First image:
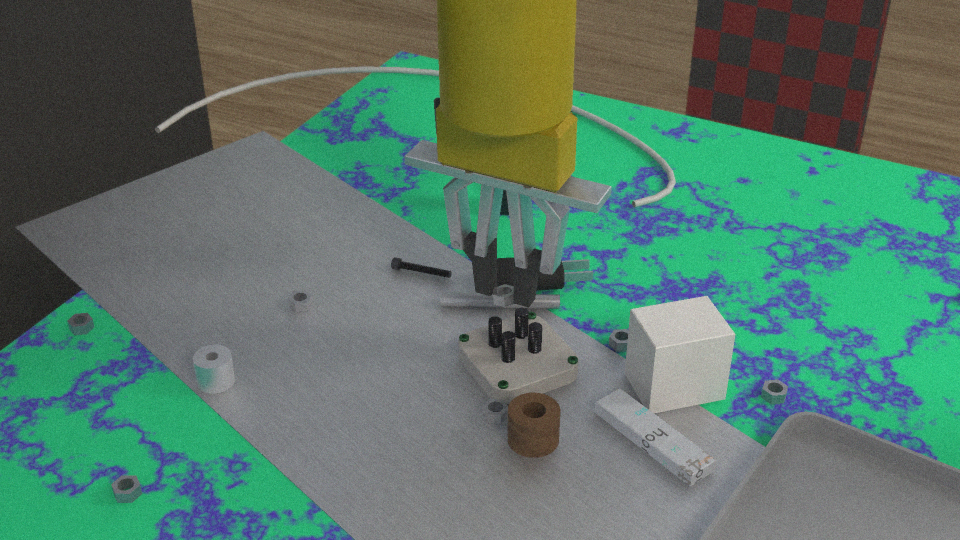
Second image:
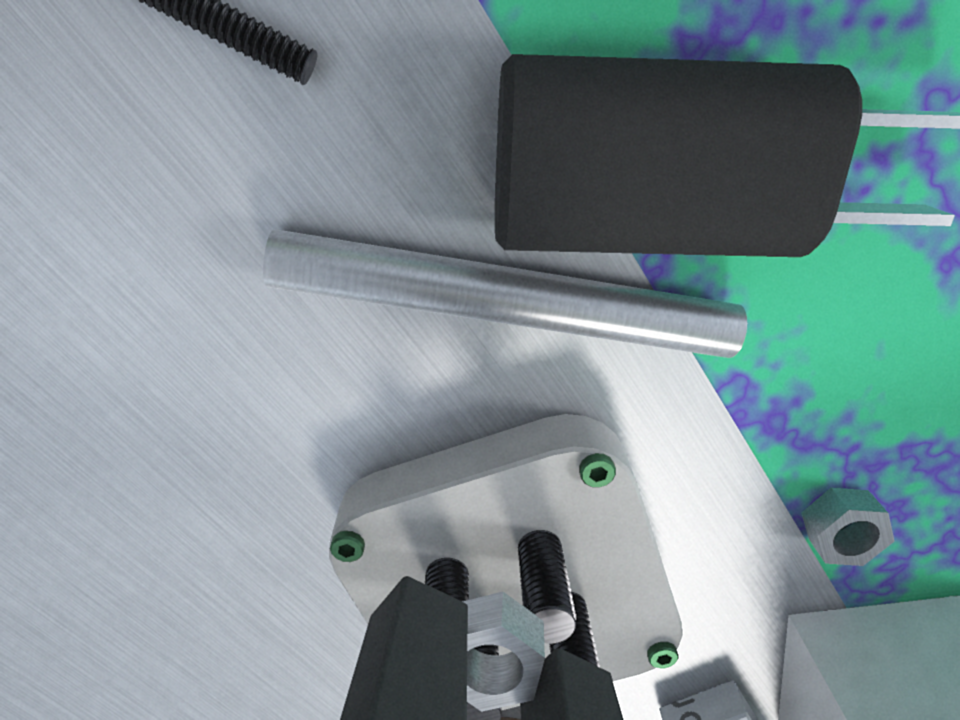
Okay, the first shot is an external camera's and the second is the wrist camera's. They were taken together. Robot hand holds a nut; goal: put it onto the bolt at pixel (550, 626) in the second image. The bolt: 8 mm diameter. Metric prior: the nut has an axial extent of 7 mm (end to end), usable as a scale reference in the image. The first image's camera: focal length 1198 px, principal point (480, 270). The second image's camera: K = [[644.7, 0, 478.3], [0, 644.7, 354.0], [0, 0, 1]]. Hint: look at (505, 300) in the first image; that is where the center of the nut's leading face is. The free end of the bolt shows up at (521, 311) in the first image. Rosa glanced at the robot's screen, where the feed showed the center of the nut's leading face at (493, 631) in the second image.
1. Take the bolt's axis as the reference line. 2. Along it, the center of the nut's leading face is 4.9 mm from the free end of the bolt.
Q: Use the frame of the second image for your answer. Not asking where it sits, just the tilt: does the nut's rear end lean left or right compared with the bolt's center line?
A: Left

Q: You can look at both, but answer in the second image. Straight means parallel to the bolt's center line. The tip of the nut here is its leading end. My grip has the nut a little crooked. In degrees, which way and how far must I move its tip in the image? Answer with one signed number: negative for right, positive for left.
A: 4°

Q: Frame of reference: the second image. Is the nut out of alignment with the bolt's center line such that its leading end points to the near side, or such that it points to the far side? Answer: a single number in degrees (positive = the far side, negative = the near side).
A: 7

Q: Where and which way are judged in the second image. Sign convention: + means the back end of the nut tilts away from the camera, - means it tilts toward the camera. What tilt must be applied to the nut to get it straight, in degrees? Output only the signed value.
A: +7

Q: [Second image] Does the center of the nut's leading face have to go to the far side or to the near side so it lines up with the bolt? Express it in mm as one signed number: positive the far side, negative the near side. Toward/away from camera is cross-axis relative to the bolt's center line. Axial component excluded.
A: 6

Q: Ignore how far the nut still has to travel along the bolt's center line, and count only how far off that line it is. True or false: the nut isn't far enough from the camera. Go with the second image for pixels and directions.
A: True
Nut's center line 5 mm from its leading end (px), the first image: (504, 293)
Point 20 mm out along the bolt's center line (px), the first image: (522, 283)
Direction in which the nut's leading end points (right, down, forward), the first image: [0.10, 0.87, 0.49]
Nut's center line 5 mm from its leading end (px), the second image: (491, 659)
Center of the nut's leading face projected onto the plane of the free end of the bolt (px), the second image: (492, 604)
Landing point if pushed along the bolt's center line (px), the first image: (505, 307)

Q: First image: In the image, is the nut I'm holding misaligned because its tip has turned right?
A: Yes
